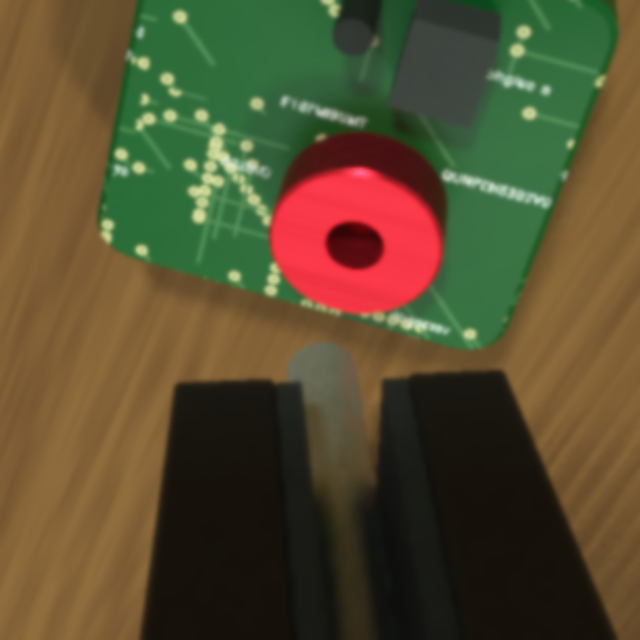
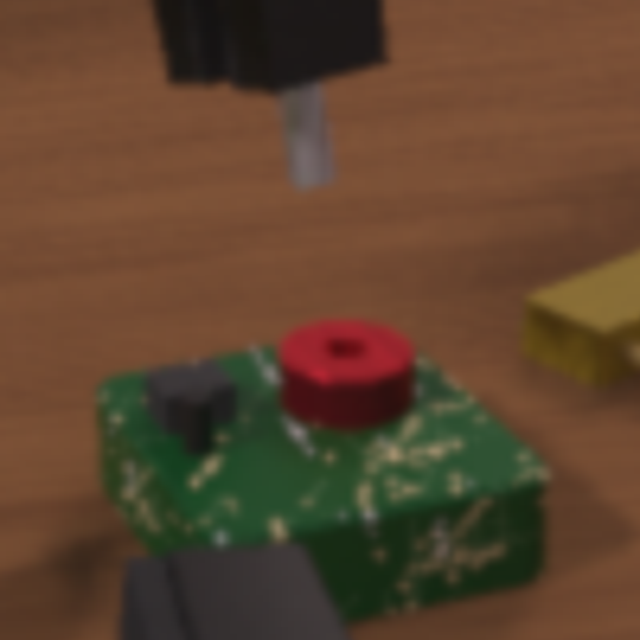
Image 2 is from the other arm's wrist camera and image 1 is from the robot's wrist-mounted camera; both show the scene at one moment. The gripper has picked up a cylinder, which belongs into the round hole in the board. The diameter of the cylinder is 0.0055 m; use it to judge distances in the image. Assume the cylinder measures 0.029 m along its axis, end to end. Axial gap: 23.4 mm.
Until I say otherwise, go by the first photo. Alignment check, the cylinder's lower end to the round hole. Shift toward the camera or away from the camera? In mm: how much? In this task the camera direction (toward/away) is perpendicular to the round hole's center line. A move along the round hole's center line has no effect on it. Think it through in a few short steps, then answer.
The first photo: leading end at (321, 369), round hole at (354, 245)
The second photo: leading end at (313, 182), round hole at (345, 348)
Let g be the gap along the axis, d the offset away from the first photo's camera, and s the offset to the right in the first photo
s ≈ -0.6 mm
In the first photo it looks 10.2 mm out along the axis: 0.59 g + 0.81 d = 10.2
In the second photo it looks 19.7 mm out along the axis: 0.89 g + 0.22 d + 0.39 s = 19.7
Solving: g = 23.5 mm, d = -4.5 mm
Answer: 4.5 mm away
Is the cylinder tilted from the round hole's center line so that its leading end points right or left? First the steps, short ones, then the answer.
Leading end at (321, 369)
20 mm back along its center line: (346, 561)
If it were straight, that would be at (279, 560)
The difference has a component of 64.8 px right
At about 14.69 px/mm, that's 64.8 / 14.69 = 4.4 mm
Its back end leans asin(4.4 / 20) = 13° that way, so its leading end points left
Answer: left
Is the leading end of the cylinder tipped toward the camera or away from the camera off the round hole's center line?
away
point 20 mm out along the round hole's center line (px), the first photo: (325, 384)
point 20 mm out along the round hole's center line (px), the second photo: (344, 199)
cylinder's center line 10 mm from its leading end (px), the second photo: (300, 100)
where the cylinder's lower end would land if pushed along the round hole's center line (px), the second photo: (315, 357)
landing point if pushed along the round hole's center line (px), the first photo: (357, 206)
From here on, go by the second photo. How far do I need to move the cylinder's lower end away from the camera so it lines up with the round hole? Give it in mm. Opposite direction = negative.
2.6
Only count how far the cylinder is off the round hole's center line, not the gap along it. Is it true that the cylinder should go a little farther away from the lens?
Yes
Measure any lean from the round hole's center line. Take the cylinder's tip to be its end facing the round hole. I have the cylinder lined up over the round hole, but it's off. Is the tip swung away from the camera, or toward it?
Toward the camera.
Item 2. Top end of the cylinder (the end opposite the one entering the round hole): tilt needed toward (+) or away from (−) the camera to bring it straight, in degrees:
10°
